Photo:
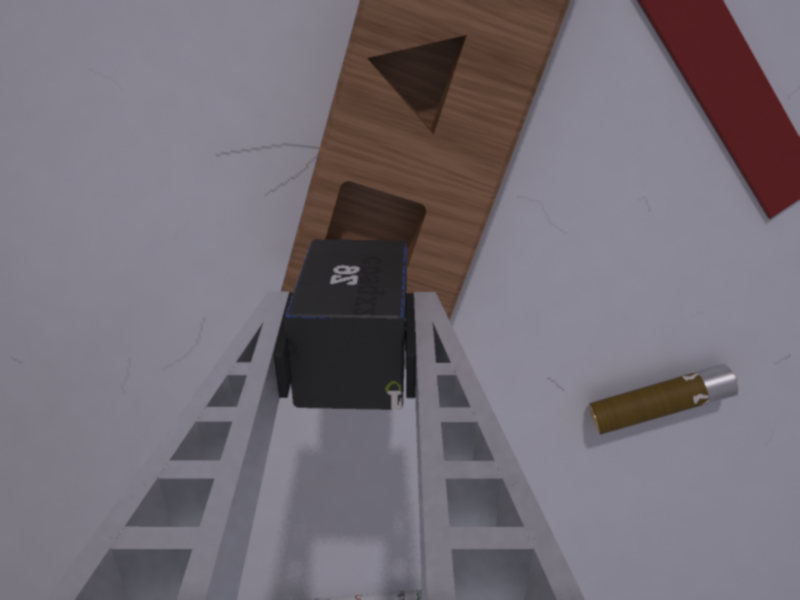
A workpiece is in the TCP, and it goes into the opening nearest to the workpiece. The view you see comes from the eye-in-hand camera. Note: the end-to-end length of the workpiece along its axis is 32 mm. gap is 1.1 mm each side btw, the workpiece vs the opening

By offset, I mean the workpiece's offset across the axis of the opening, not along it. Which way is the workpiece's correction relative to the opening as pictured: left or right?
Right
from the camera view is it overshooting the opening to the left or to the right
to the left
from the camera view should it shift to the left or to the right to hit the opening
to the right
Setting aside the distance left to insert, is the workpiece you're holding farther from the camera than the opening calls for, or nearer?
Farther
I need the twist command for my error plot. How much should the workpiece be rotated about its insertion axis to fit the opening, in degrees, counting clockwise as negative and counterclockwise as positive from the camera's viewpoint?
-17.5°
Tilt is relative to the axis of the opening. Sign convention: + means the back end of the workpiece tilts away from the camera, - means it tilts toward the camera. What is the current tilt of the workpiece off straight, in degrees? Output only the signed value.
+9.1
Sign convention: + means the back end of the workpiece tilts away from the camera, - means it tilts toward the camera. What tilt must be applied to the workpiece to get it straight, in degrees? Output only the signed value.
-9.1
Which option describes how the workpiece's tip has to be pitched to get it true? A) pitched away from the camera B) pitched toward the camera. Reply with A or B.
A
